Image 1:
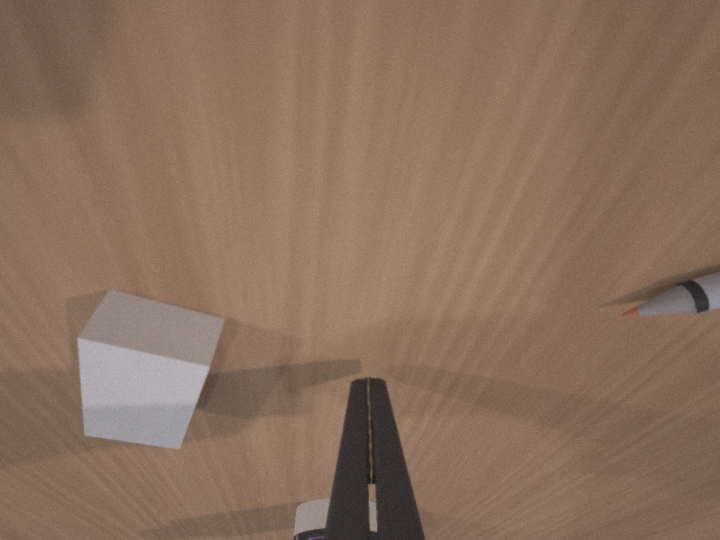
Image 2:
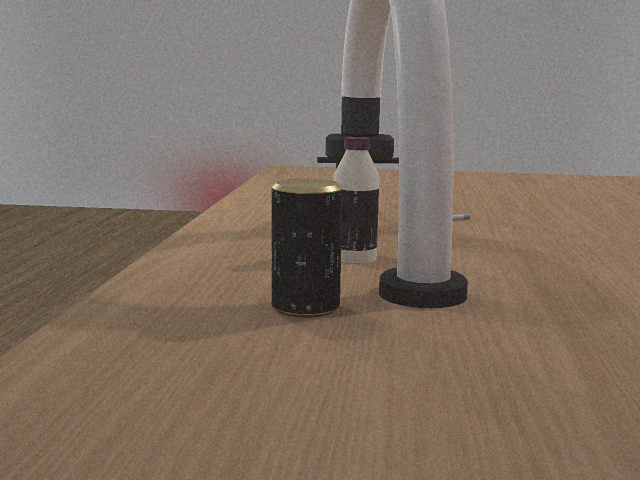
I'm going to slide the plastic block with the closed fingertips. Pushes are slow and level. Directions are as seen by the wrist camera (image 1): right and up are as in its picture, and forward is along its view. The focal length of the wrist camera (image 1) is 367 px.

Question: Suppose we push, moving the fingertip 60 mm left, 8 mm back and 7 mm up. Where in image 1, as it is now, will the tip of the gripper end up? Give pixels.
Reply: (160, 367)

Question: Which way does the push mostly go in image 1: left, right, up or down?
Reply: left

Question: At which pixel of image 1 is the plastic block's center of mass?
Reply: (149, 381)

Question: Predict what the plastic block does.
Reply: It slides, and turns counterclockwise by about 25° (seen from above).

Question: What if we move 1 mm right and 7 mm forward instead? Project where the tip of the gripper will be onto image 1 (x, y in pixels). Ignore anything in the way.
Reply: (369, 377)

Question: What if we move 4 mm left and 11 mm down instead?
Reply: (356, 418)
